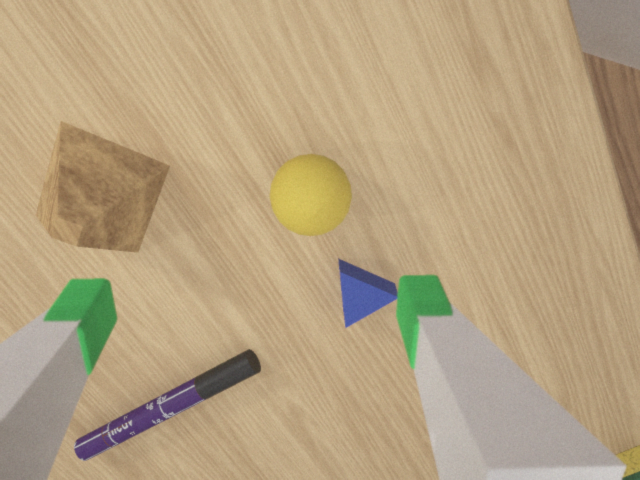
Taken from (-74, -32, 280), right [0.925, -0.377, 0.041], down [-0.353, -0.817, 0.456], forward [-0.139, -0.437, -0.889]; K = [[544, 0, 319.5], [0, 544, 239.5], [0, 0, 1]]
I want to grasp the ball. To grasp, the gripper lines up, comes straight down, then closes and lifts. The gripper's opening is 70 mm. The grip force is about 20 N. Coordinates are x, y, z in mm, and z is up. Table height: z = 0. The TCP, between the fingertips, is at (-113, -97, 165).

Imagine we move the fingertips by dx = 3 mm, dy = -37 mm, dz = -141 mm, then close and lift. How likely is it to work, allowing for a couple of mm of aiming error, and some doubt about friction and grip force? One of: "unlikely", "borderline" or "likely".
likely

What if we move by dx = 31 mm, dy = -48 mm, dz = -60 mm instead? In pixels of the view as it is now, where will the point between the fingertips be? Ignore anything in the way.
(396, 280)

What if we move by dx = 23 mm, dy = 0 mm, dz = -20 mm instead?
(336, 230)

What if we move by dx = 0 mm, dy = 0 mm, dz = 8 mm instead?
(256, 316)

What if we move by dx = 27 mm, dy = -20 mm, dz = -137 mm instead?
(342, 155)
